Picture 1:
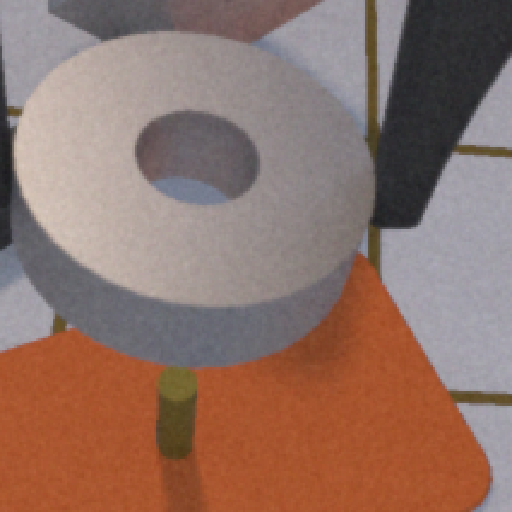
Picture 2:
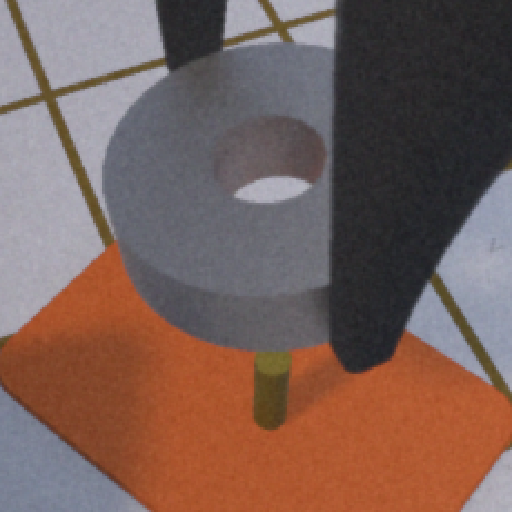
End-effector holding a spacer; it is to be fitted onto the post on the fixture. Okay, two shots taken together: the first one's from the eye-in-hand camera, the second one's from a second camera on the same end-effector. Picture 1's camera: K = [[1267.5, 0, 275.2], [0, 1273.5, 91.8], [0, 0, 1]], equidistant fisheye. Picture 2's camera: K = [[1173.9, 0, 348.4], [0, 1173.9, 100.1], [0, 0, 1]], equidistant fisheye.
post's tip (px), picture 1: (177, 382)
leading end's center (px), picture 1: (183, 223)
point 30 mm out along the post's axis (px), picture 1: (181, 281)
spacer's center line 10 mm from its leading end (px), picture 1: (194, 172)
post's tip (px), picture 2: (272, 358)
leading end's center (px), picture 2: (276, 218)
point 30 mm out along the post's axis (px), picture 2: (278, 265)
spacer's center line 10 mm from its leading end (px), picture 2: (270, 172)
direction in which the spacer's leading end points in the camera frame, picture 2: [0.04, 0.70, 0.71]
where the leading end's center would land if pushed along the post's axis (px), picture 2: (268, 361)
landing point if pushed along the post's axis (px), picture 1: (176, 378)

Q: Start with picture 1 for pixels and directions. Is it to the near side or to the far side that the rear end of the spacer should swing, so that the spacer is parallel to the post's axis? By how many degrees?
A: near side, 4 deg

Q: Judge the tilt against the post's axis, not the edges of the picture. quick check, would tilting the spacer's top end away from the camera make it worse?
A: yes

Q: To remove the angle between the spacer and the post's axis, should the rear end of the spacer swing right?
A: no

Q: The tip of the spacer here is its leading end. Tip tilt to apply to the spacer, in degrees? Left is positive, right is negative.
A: -6°

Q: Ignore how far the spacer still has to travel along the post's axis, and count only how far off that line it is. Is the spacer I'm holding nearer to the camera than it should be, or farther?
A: It's farther than it should be.

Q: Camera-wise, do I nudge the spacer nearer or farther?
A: nearer
